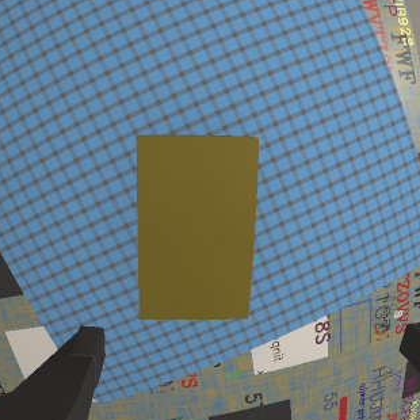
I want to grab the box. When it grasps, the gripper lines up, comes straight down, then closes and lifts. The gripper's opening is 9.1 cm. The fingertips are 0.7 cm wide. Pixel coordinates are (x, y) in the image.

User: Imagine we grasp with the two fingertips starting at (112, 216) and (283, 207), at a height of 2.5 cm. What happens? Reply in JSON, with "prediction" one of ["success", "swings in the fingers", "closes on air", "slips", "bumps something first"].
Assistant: {"prediction": "success"}
